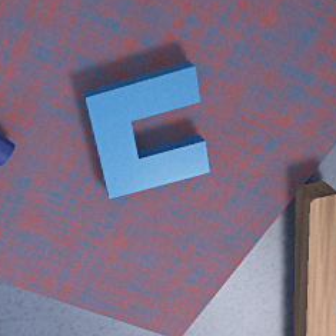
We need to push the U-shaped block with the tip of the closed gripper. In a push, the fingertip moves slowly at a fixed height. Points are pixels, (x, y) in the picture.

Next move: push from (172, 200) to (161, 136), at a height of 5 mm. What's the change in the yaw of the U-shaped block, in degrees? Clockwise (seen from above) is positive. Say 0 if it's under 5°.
-12
